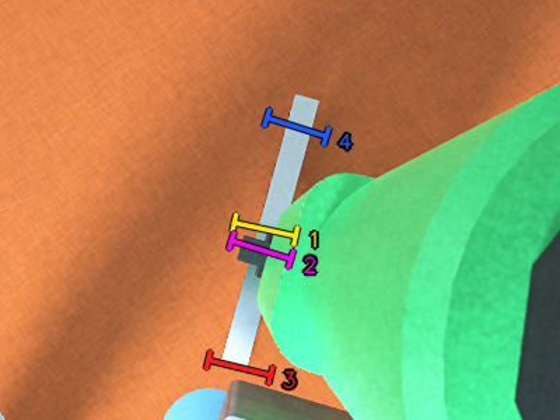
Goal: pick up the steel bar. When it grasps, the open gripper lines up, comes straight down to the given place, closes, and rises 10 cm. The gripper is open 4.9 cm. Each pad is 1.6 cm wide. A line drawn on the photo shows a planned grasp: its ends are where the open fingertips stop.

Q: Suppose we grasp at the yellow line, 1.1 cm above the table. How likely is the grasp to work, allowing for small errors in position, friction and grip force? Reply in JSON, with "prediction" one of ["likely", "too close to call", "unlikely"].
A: {"prediction": "likely"}
